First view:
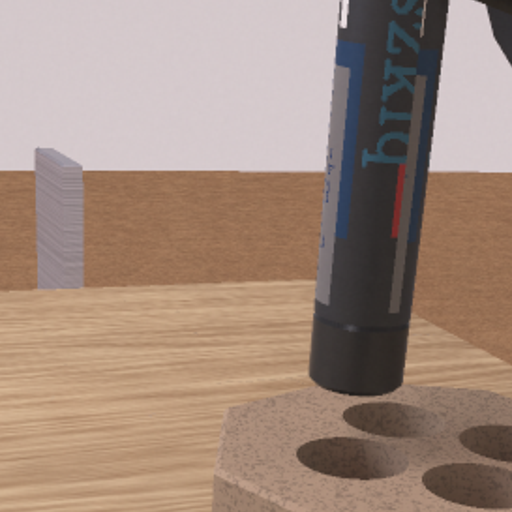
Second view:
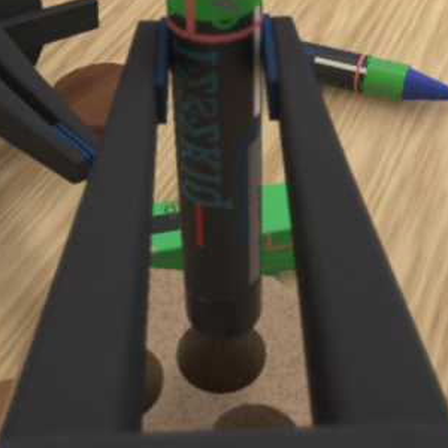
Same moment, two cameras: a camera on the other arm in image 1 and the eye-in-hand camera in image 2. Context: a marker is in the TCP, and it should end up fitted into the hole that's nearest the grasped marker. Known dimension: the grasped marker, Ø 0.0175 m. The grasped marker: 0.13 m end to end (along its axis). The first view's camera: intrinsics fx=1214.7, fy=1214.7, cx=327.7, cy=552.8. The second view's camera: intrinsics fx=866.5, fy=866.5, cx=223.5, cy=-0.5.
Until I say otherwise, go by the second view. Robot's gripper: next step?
It's lined up and straight, so slide it straight in.
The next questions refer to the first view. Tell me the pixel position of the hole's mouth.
[352, 457]
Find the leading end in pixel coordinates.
[355, 382]
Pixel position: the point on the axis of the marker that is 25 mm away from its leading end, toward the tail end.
[369, 245]
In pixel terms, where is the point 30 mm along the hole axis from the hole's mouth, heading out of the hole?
[367, 301]
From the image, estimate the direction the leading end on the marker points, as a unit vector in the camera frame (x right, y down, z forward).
[-0.09, 0.89, 0.44]
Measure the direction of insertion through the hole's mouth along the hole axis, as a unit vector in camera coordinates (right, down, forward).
[-0.08, 0.90, 0.44]
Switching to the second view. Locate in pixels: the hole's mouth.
[221, 353]
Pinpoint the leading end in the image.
[223, 309]
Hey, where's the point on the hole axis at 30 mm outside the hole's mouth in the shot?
[219, 264]
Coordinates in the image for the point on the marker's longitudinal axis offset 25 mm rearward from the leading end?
[221, 230]
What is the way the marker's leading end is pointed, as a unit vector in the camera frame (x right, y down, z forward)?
[0.02, 0.86, 0.51]
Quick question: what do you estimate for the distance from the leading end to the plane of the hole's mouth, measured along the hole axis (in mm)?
15 mm
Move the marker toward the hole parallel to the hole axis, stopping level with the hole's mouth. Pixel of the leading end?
[224, 351]
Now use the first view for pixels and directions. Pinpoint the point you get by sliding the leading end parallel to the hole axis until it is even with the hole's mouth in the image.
[348, 457]
